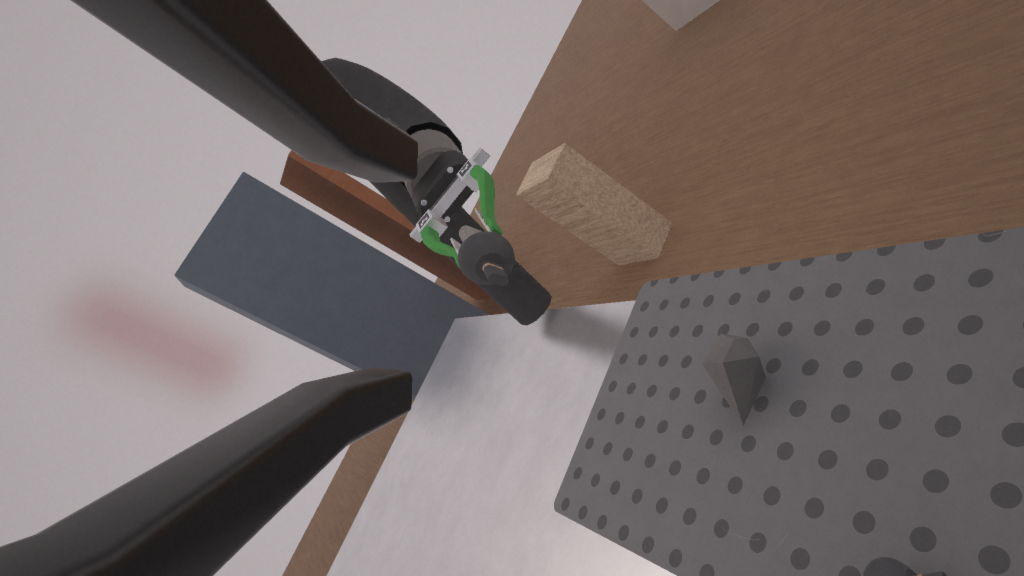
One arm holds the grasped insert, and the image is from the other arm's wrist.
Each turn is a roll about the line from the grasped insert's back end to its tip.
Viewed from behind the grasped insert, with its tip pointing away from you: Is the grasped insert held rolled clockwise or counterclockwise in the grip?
clockwise
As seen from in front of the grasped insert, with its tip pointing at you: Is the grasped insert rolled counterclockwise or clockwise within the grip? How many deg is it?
counterclockwise, 14.0°
